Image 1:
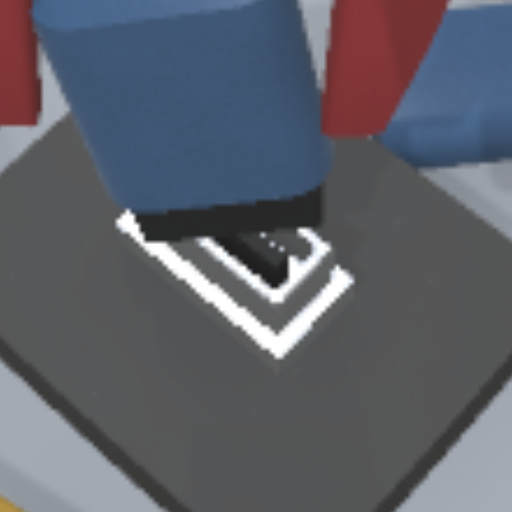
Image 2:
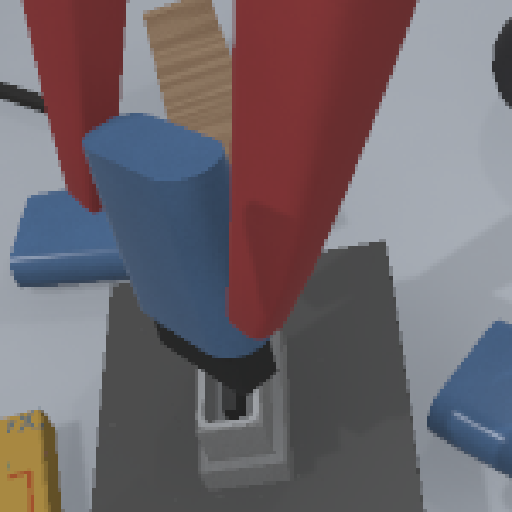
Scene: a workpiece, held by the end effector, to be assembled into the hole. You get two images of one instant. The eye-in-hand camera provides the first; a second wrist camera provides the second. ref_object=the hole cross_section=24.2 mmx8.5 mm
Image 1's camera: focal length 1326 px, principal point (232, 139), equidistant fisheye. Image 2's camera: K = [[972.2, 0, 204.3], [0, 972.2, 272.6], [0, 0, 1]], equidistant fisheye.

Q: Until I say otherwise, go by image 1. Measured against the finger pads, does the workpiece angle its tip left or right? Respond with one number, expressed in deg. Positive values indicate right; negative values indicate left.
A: 14

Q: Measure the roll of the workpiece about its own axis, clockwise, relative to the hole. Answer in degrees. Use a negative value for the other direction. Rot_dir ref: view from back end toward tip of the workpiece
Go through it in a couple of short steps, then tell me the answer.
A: Across its tip, its midline runs from (145, 220) to (324, 202)
Matched to the hole, that would run from (171, 170) to (300, 256)
So it's rolled about 43° counterclockwise
So: -43

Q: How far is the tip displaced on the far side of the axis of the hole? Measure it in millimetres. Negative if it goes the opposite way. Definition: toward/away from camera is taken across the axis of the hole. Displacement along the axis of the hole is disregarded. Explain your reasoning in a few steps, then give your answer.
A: Image 1: tip at (233, 211), hole at (228, 216)
Image 2: tip at (217, 356), hole at (228, 362)
Let g be the gap along the axis, d the offset away from image 1's camera, and s the offset to the right in image 1
s ≈ 0.7 mm
In image 1 it looks 0.5 mm out along the axis: 0.47 g + 0.88 d = 0.5
In image 2 it looks -1.3 mm across the axis (right is positive): 0.86 d + 0.51 s = -1.3
Solving: g = 4.7 mm, d = -1.9 mm
So: -1.9

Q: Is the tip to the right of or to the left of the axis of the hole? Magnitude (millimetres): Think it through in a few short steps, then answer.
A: Tip at (233, 211), hole at (228, 216)
Gap along the axis ≈ 4.6 mm
Pushed straight in, it lands at (235, 228)
Its miss has a component of 5.2 px right
Scale that way ≈ 7.56 px/mm
Offset = 5.2 / 7.56 = 0.7 mm
So: 0.7 mm right

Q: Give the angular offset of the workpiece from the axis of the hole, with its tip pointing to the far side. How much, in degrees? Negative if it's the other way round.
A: -9

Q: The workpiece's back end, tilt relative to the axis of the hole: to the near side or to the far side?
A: Far side

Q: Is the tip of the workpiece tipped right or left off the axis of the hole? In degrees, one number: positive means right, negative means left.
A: 8

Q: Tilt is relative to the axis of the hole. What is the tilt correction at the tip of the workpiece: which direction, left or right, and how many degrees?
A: Left, 8°
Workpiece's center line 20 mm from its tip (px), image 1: (200, 112)
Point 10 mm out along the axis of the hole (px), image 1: (224, 179)
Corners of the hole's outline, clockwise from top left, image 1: (141, 184), (185, 144), (318, 248), (275, 292)
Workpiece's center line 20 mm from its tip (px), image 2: (187, 263)
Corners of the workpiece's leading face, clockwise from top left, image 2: (159, 342), (193, 318), (280, 371), (244, 399)
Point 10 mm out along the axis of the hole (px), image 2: (214, 328)
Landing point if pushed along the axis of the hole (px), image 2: (223, 371)
